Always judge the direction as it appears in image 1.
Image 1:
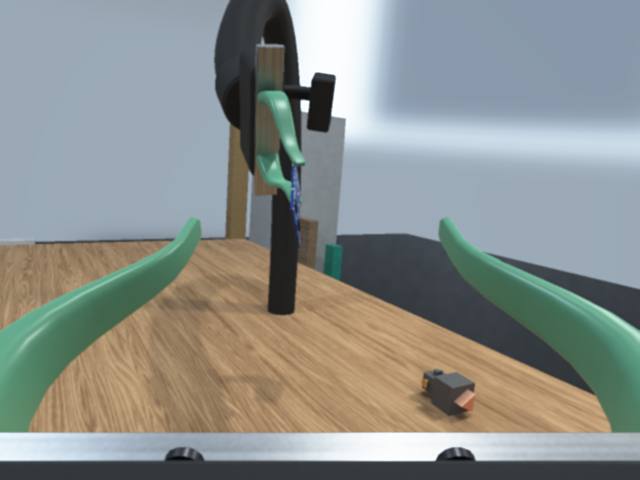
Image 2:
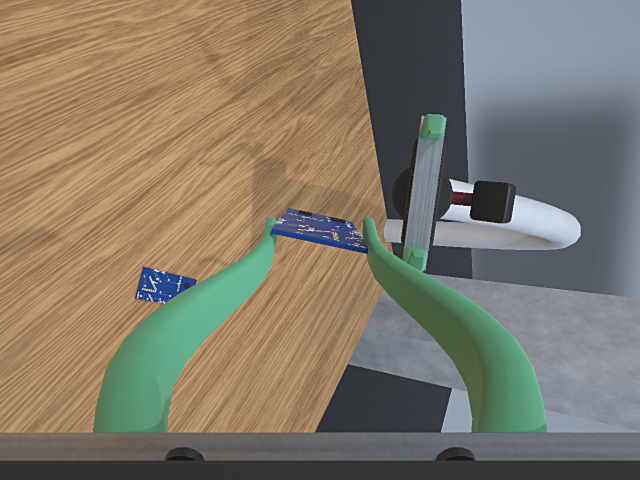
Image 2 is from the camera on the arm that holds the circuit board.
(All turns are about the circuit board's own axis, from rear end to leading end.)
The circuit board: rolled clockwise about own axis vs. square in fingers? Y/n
no

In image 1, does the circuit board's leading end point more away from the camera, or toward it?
toward

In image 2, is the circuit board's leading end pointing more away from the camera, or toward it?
away
